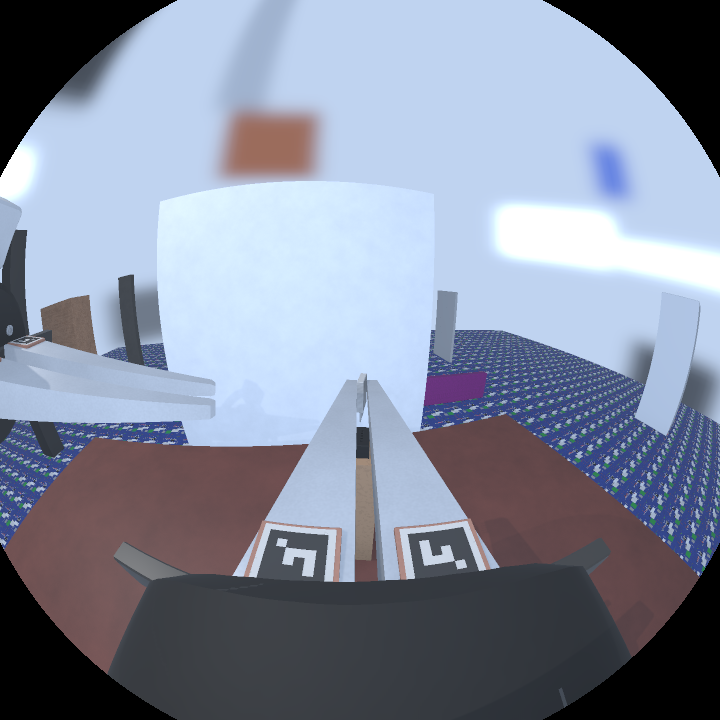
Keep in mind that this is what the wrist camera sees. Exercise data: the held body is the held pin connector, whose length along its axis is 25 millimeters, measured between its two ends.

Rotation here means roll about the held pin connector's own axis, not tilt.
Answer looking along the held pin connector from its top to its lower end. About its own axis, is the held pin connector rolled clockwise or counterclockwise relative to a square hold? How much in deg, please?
9° clockwise
